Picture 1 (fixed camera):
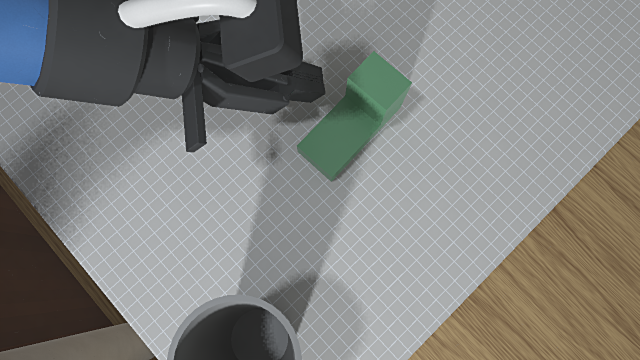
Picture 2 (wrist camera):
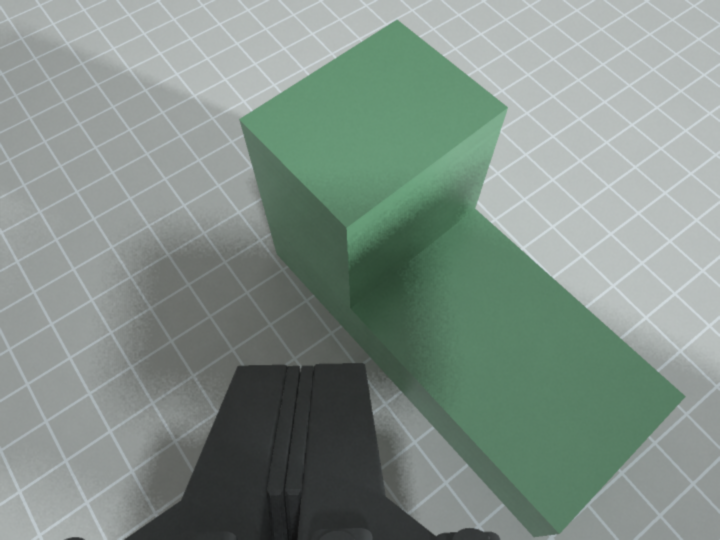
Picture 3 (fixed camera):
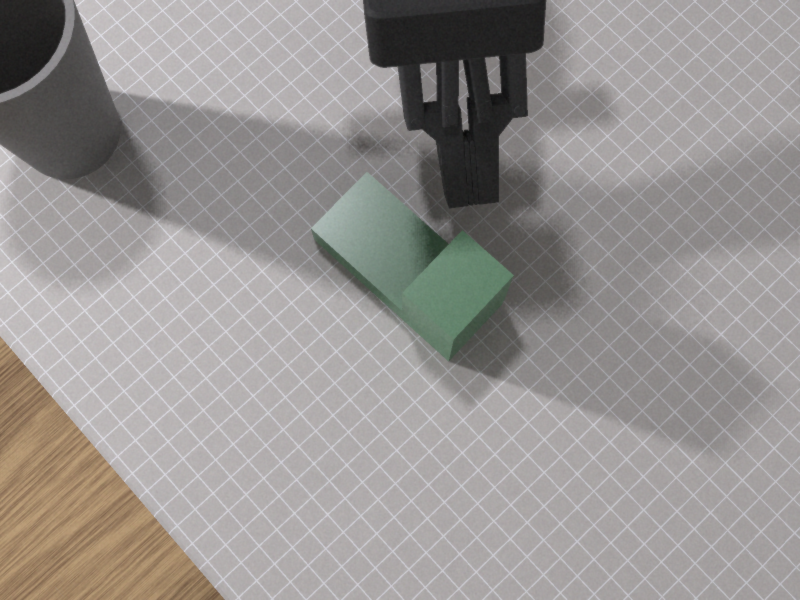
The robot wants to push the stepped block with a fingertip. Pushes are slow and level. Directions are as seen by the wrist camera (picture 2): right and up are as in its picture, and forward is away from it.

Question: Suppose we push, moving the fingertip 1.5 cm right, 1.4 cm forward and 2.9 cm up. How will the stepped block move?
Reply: It slides, and turns clockwise by about 20° (seen from above).

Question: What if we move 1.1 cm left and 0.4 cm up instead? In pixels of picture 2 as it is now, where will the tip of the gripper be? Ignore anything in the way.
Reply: (242, 388)

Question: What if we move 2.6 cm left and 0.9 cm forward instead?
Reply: (178, 397)
